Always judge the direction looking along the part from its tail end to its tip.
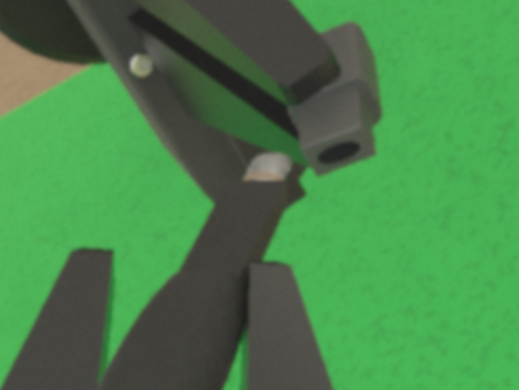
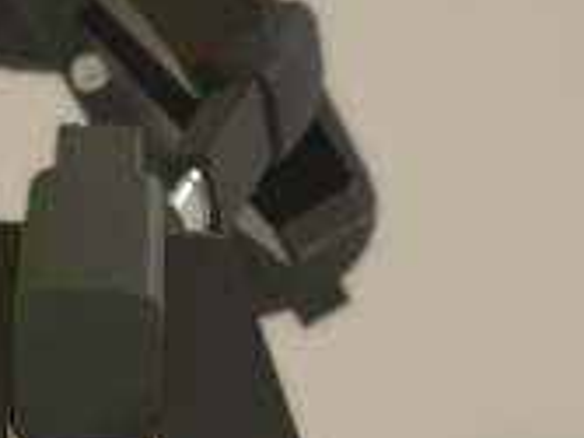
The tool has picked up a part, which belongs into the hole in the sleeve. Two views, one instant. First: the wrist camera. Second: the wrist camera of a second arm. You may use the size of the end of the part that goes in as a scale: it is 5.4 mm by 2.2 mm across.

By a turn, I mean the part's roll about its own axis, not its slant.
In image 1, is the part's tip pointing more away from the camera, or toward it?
Away

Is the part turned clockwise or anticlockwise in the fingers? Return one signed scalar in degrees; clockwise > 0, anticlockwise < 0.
-14

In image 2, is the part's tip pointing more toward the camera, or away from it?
Toward

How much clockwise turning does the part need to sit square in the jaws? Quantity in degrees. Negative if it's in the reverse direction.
14
